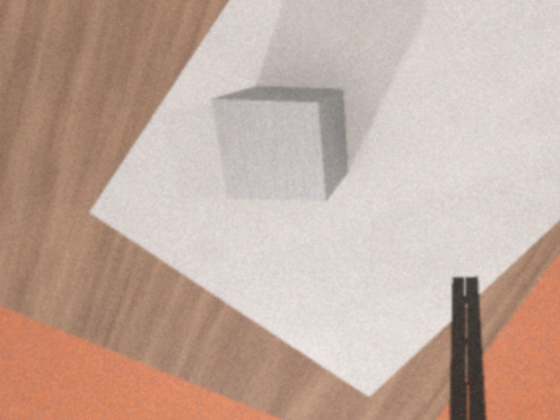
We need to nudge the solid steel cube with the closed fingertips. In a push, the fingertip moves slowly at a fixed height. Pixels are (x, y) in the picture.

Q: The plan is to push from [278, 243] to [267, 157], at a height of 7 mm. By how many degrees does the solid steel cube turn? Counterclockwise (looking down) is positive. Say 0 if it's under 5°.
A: -18
